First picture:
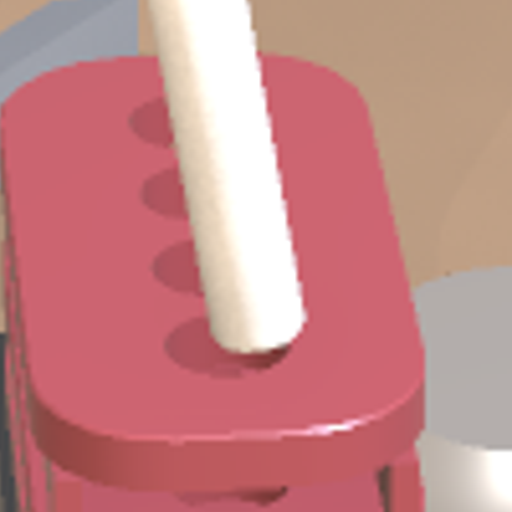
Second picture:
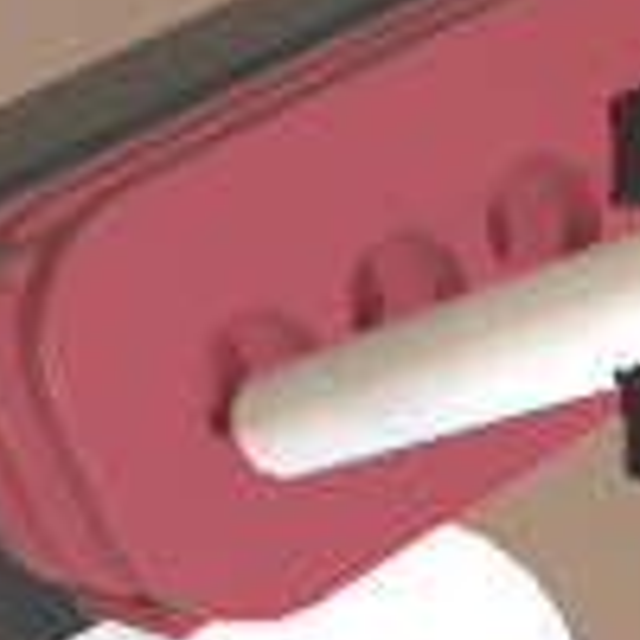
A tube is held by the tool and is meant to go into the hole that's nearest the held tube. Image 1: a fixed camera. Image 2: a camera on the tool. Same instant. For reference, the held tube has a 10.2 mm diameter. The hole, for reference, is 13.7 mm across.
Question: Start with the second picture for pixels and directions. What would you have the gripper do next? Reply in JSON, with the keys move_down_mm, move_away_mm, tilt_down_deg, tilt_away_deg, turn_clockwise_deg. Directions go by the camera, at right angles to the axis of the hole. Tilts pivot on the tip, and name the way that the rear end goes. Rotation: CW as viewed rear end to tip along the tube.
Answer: {"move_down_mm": -3.6, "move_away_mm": -0.5, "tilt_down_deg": 10, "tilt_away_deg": 0, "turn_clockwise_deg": 0}
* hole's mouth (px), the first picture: (227, 344)
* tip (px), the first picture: (259, 332)
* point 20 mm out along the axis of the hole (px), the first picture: (225, 181)
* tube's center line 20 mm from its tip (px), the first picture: (228, 166)
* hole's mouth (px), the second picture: (265, 383)
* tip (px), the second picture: (278, 423)
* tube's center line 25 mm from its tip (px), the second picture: (415, 378)
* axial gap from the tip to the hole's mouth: 2 mm
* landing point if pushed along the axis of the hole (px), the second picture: (268, 422)
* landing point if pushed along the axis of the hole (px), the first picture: (259, 348)

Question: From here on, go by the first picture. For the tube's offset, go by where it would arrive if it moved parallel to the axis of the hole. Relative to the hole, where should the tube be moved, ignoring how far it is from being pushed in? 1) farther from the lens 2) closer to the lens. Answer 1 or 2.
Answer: 1

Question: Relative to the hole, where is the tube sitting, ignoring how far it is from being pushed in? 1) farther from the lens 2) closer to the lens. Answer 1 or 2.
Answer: 2
